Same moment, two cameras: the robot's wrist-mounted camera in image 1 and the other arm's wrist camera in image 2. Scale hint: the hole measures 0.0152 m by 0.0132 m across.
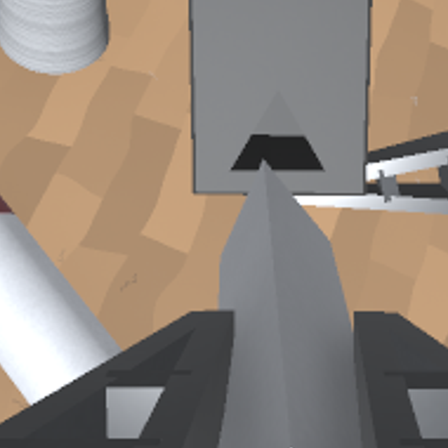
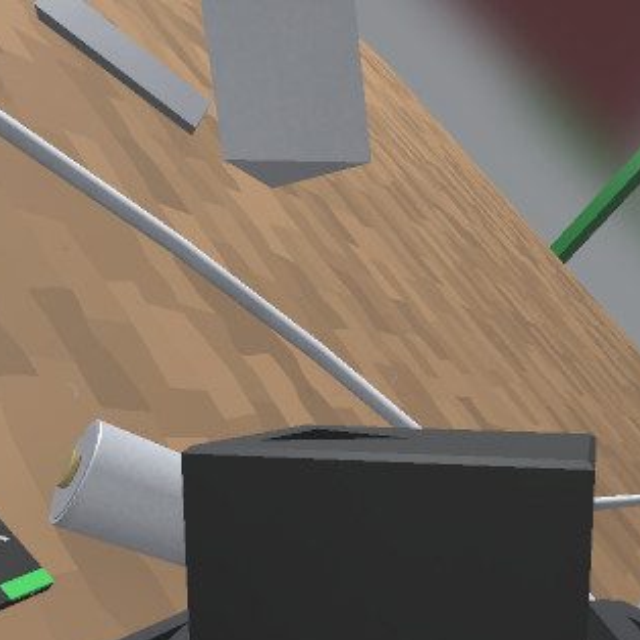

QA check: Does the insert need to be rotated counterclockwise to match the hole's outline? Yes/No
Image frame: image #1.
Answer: No

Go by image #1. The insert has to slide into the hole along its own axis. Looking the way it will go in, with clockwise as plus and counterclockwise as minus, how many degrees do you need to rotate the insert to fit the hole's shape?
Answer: +7°

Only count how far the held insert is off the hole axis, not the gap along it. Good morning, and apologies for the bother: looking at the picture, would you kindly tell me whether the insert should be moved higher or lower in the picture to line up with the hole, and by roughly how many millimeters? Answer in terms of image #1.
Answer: Higher, by 4.0 mm

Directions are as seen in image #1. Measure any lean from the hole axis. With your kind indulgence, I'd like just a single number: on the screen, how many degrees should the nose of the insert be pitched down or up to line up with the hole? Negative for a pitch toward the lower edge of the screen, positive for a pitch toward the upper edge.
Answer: -5°

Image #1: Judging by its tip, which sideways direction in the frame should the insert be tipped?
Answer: Right

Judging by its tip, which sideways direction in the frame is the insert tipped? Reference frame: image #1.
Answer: Left

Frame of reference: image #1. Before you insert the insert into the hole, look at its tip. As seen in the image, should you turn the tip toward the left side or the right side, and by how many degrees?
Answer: The right side, 4 degrees
